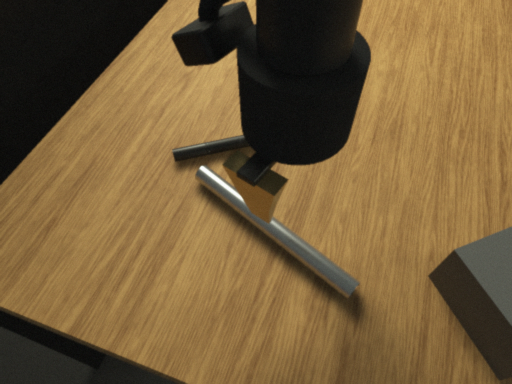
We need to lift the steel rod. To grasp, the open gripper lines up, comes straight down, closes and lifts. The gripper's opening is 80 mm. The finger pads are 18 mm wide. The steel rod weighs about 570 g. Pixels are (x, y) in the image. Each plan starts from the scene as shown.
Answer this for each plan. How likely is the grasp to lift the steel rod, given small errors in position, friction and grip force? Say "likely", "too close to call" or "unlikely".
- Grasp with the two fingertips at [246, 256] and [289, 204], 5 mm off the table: likely
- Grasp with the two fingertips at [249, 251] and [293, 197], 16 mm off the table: unlikely
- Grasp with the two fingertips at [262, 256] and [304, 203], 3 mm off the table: likely
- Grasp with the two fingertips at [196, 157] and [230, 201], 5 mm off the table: unlikely
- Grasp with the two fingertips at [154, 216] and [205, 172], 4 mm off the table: unlikely
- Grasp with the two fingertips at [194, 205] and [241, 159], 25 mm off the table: unlikely
